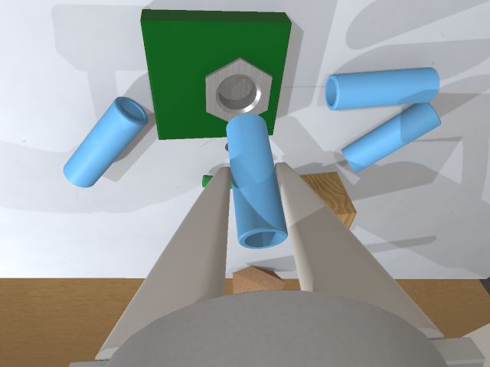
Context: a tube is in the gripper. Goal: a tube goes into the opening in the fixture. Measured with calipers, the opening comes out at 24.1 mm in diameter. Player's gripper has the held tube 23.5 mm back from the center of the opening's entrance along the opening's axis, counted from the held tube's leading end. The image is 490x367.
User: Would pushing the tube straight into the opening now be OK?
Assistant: Not yet. Swing the tube's rear end 4° to the right and 9° toward the viewer, pivoting on its leading end. Shift the tube 7.9 mm toward the viewer. Then guide it straight in.

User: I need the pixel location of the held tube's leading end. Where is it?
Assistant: [246, 128]

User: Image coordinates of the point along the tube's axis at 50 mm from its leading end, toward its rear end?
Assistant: [257, 201]

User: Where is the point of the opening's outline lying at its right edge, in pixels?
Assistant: [257, 90]

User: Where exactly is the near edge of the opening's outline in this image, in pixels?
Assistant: [233, 78]

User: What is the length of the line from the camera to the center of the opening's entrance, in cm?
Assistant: 20.8 cm

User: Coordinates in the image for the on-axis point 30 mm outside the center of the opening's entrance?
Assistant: [245, 124]

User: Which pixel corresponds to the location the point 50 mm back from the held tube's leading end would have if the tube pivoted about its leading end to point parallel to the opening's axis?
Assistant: [262, 190]
